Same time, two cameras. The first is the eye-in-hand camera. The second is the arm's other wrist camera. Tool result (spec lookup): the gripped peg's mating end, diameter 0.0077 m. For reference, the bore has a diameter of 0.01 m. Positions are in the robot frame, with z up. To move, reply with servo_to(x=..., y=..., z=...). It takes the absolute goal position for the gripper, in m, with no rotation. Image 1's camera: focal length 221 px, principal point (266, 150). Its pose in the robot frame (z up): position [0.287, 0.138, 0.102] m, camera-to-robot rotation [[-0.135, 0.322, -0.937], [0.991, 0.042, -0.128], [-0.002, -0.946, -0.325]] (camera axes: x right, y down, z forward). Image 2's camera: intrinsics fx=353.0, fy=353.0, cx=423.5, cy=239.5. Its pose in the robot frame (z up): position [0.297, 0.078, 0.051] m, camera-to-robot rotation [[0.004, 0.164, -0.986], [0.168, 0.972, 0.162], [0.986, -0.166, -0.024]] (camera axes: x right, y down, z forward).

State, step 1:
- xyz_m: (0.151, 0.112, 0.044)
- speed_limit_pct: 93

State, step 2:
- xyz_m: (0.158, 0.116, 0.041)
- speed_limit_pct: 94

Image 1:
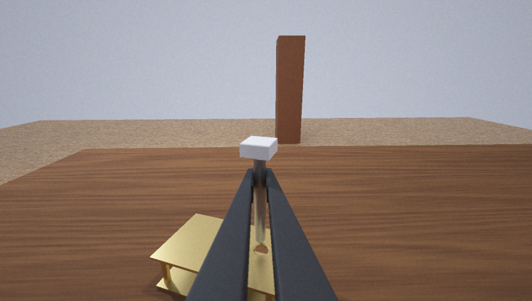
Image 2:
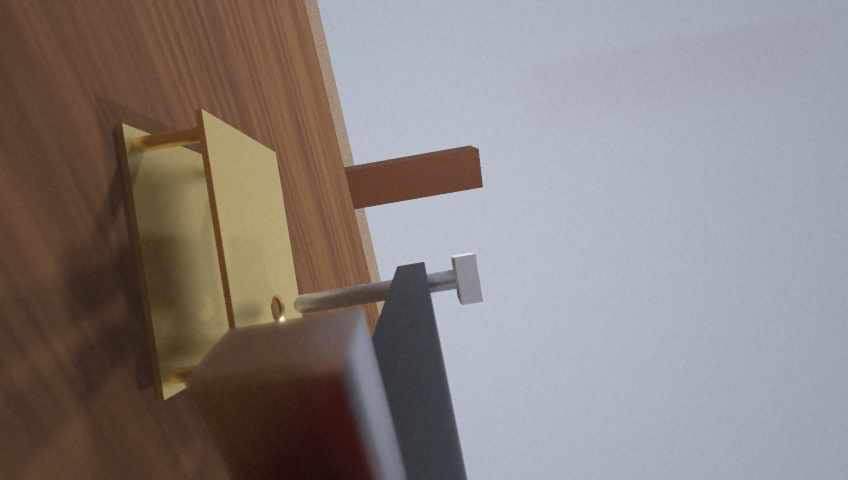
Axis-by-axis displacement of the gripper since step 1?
(0.007, 0.004, -0.003)

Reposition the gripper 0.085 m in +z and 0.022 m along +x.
servo_to(x=0.180, y=0.116, z=0.126)
